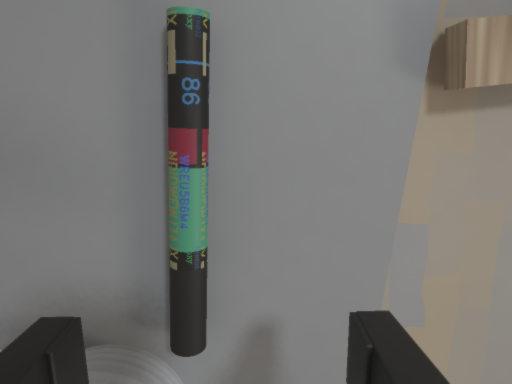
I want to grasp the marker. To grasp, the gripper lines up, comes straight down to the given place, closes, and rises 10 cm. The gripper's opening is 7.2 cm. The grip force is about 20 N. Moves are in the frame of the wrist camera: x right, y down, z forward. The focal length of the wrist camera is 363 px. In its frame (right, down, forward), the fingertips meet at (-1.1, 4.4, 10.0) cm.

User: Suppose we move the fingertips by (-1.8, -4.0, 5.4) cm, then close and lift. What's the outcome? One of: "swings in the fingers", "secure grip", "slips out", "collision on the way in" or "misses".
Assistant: secure grip
